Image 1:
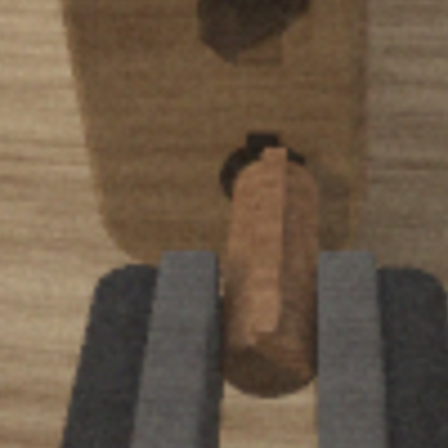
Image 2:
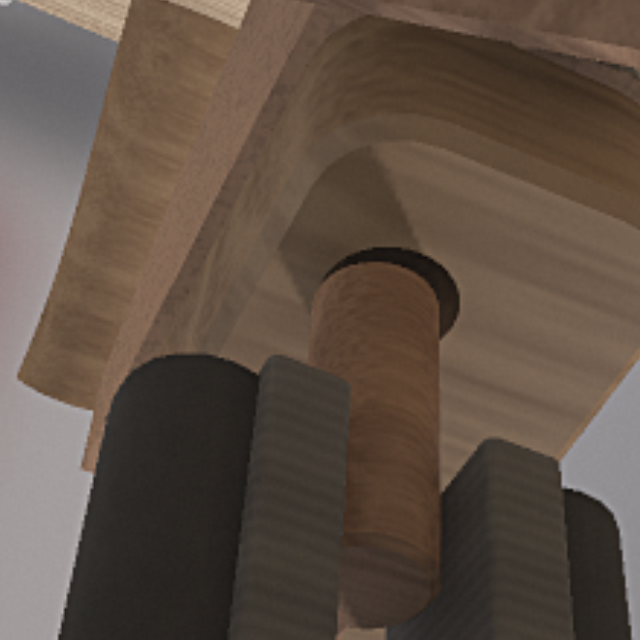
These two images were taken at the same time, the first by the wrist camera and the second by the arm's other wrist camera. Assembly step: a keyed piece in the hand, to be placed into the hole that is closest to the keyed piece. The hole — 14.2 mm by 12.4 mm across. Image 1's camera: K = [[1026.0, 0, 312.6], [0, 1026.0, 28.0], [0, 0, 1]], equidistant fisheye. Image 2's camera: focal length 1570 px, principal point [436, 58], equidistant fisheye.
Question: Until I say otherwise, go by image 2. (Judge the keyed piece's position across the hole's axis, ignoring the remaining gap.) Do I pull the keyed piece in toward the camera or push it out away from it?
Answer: Push it out away from the camera, 1 mm.

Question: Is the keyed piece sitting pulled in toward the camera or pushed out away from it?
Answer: Pulled in toward the camera, 1 mm.

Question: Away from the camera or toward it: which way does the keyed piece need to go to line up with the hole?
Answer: away

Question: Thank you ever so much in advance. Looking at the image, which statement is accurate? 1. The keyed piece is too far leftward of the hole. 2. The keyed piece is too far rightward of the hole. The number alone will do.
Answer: 1

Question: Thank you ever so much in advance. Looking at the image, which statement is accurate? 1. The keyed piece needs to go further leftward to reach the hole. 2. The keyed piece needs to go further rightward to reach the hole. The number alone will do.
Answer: 2
